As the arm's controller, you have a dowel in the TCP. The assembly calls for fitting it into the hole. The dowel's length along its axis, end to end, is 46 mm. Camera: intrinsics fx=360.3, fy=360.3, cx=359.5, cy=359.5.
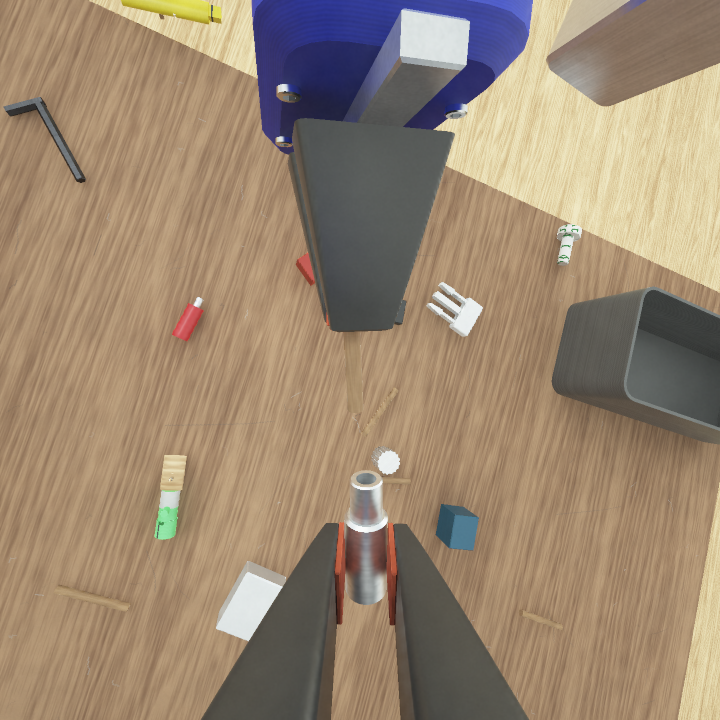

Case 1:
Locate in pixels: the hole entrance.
[366, 478]

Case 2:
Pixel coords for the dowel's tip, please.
[355, 409]

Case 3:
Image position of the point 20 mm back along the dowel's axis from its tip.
[352, 349]

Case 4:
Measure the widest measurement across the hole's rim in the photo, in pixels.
20 px

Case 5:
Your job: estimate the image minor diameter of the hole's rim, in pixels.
12 px

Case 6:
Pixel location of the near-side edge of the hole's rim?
[366, 484]

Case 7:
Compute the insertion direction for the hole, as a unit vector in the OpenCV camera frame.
[0.00, 0.97, 0.26]

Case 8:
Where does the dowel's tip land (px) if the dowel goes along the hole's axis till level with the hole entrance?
[355, 435]

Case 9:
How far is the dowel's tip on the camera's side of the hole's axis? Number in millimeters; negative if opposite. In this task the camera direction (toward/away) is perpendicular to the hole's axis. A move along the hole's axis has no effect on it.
-24.5

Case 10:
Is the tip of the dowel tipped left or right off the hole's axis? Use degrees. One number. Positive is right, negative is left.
2

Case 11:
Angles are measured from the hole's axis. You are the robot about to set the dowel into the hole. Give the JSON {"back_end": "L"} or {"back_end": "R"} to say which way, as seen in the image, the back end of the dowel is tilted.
{"back_end": "L"}

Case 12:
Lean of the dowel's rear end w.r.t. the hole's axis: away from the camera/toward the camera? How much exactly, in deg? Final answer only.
toward, 4°

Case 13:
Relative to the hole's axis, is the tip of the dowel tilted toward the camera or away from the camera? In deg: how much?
away, 4°
